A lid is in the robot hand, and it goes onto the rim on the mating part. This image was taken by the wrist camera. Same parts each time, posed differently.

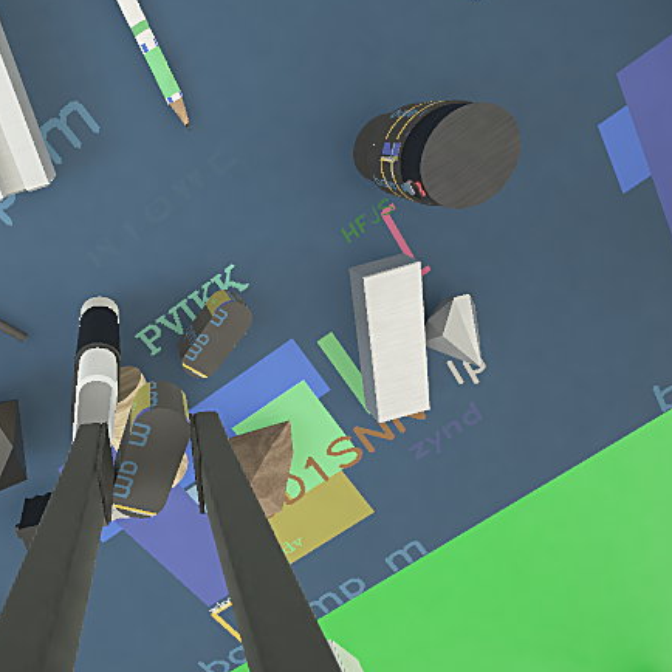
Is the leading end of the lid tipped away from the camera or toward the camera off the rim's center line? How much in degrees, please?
1° away

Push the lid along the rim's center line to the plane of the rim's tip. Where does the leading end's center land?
(148, 425)

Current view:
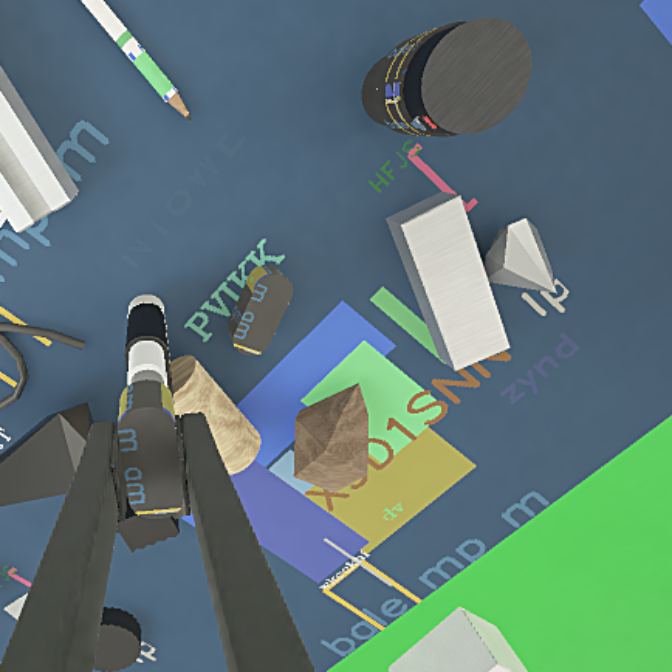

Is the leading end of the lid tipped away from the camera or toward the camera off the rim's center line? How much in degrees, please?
0°

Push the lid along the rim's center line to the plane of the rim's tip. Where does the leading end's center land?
(150, 409)

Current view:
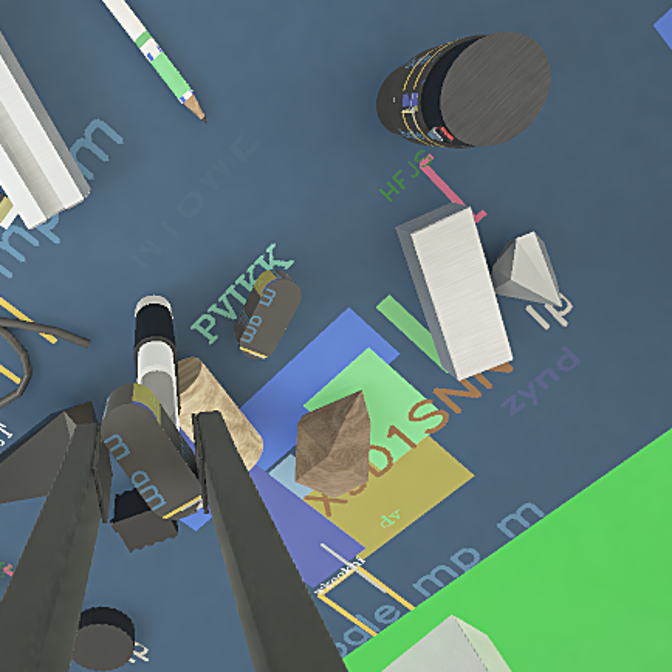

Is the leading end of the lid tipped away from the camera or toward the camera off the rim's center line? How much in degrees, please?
9° away

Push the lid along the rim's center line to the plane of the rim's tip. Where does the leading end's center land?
(151, 412)

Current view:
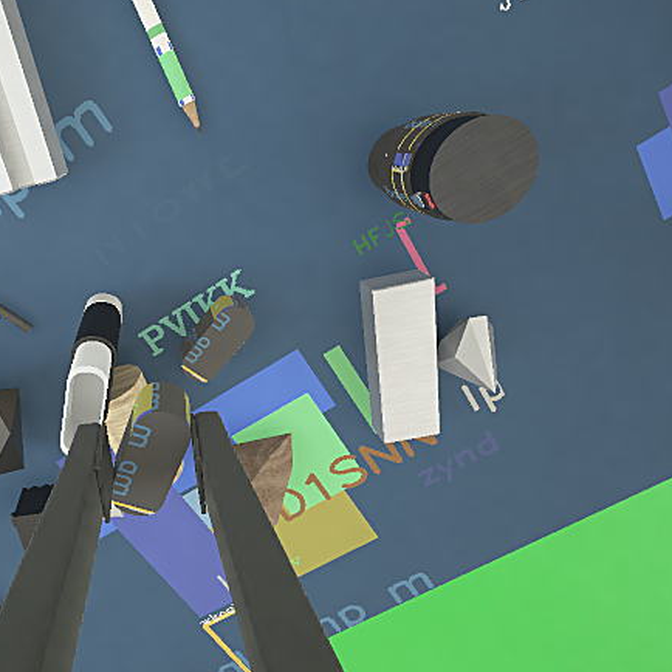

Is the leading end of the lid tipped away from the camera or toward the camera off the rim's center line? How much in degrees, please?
3° toward

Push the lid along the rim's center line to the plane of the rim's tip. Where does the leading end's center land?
(151, 421)

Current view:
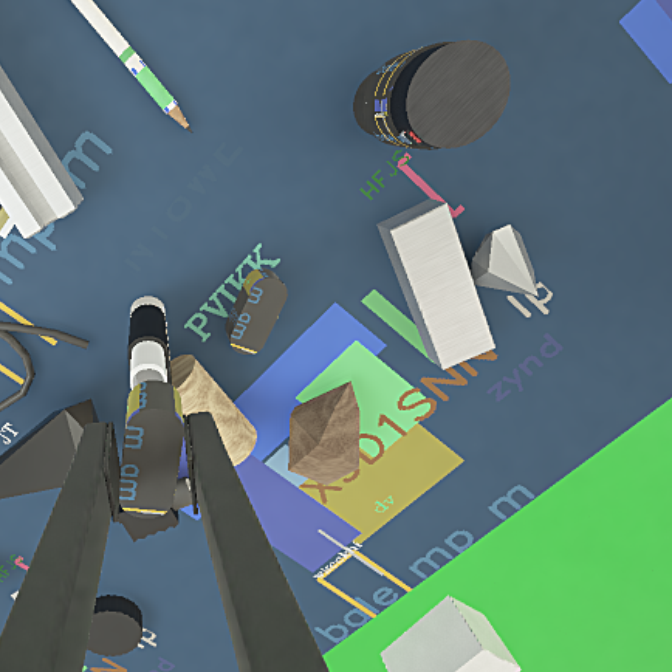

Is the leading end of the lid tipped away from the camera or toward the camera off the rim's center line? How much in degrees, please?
1° toward

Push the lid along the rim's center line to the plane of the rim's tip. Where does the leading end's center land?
(150, 394)

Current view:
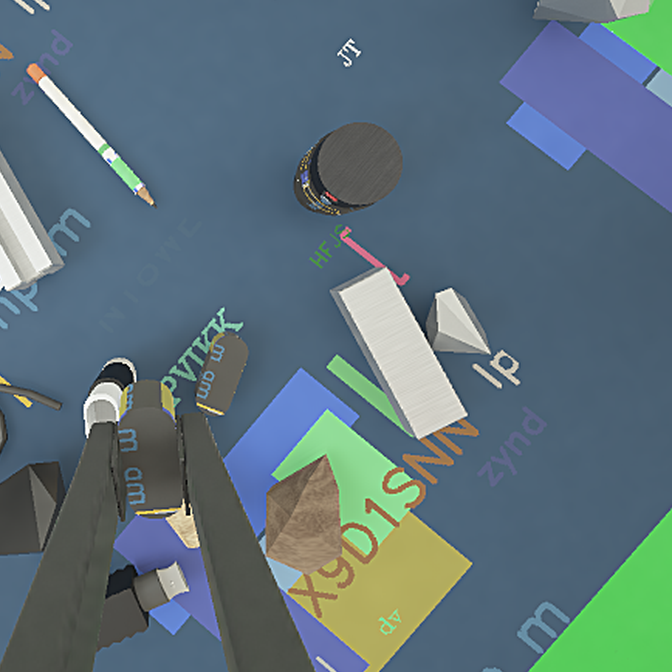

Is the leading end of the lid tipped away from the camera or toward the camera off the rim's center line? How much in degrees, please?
16° toward

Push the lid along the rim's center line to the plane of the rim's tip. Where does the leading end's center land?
(154, 409)

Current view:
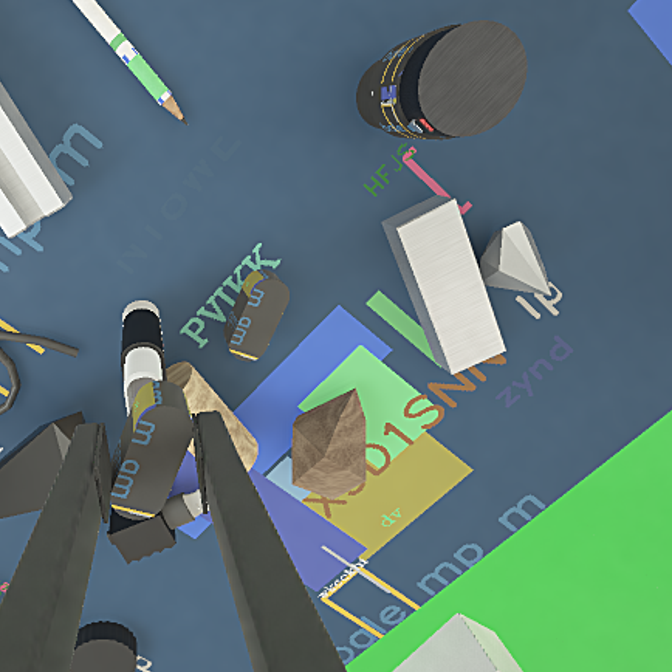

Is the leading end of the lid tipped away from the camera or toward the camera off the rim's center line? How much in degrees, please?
1° away

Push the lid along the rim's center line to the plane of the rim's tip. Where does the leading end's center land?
(147, 417)

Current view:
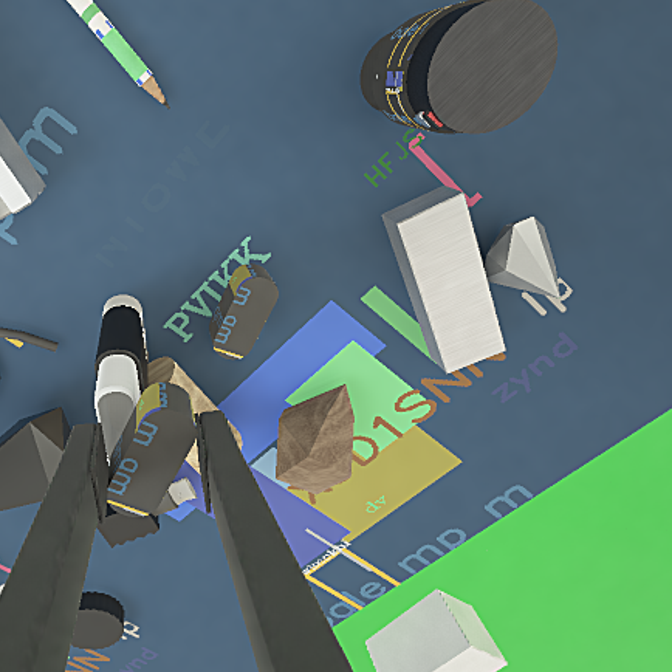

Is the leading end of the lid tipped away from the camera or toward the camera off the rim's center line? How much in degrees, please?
5° away

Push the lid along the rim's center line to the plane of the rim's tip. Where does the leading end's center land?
(149, 429)
